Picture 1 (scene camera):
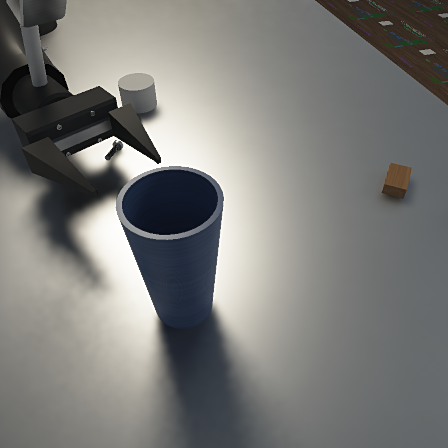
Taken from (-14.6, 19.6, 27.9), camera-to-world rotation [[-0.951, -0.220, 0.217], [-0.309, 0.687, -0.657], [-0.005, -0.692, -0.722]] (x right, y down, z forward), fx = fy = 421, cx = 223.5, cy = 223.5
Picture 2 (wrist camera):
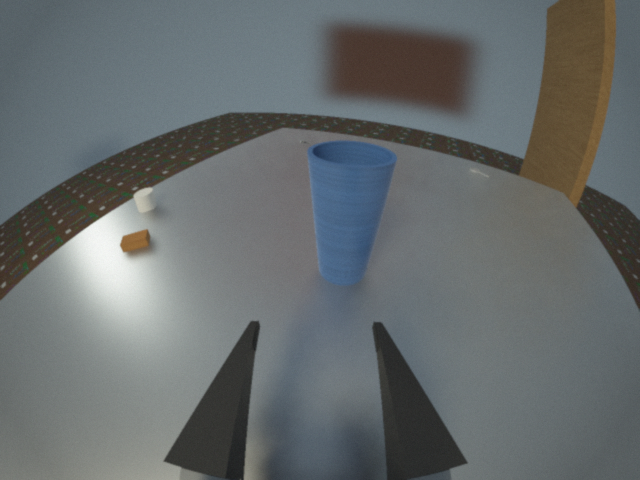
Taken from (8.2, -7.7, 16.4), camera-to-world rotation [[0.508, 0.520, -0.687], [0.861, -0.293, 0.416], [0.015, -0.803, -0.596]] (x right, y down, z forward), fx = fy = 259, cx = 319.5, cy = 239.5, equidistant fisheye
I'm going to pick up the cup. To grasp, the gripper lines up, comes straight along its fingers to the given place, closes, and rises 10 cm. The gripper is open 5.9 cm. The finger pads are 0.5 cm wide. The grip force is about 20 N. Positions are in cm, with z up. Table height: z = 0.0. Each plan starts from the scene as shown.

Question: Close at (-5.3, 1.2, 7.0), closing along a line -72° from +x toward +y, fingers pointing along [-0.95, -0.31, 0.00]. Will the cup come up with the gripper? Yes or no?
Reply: No

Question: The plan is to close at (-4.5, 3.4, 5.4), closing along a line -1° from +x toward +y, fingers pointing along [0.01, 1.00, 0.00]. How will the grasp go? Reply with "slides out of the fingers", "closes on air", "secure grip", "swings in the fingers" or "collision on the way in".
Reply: collision on the way in

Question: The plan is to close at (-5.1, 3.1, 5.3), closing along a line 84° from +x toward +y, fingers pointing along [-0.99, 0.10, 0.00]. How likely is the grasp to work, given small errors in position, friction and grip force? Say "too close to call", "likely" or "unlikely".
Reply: likely
